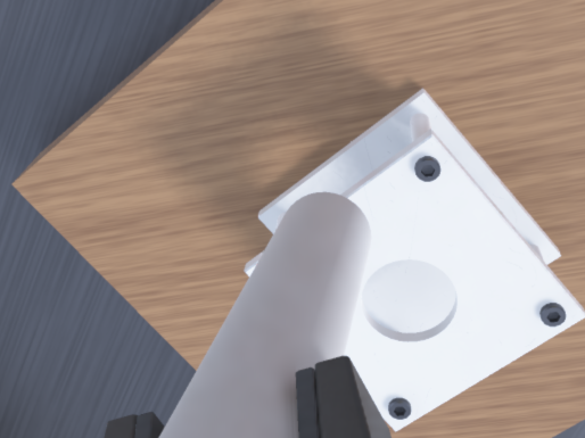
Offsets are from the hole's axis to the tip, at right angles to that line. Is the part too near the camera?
Yes
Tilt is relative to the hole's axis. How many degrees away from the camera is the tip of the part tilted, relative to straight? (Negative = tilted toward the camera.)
8°
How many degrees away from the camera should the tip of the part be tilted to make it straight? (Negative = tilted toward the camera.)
-8°
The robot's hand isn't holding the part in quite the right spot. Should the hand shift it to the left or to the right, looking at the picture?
It should shift it to the right.
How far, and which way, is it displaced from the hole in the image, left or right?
18 mm left
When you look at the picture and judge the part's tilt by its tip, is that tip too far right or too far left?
The tip is too far right.
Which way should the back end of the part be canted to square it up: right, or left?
It should be canted right.
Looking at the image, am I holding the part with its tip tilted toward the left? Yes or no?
No
